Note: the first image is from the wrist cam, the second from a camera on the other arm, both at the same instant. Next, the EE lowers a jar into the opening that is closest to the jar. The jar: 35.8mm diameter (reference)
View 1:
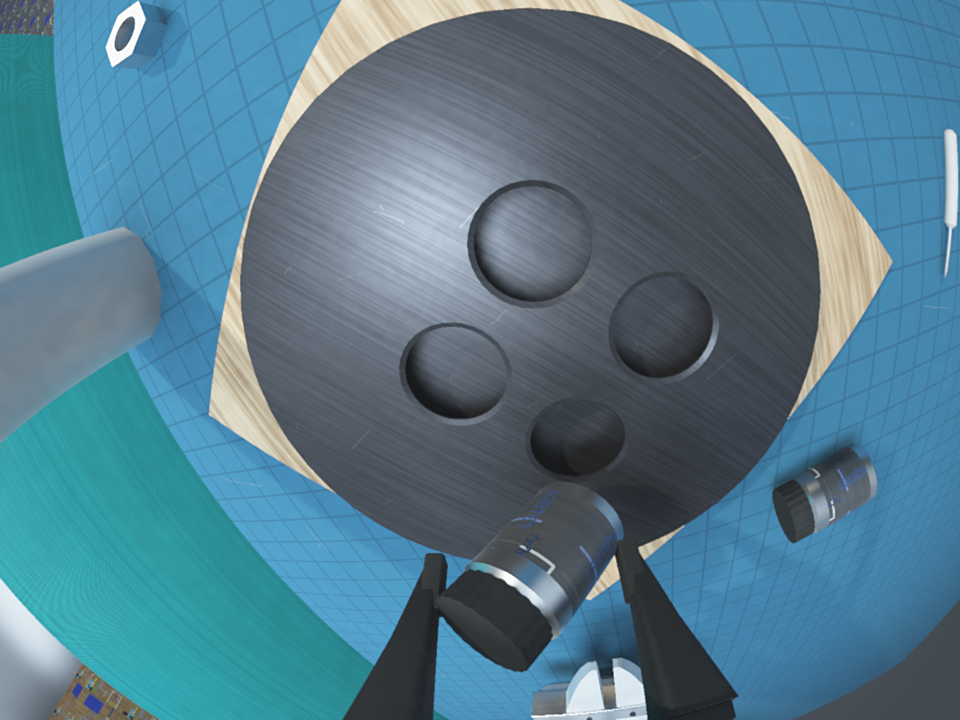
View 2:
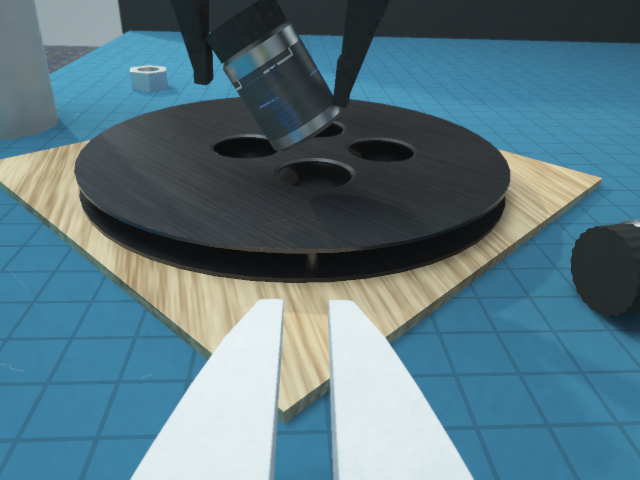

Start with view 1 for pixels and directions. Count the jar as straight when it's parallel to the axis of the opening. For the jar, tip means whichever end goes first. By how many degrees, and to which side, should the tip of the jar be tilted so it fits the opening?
32.9° to the left
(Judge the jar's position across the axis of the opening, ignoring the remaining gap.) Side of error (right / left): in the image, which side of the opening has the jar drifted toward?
Left
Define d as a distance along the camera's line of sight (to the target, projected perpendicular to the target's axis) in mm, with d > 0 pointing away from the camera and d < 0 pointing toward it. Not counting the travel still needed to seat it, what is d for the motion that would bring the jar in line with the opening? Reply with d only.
-15.1
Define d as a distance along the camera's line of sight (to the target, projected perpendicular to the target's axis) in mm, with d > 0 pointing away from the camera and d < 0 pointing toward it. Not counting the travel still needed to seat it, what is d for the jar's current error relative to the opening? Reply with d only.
15.1
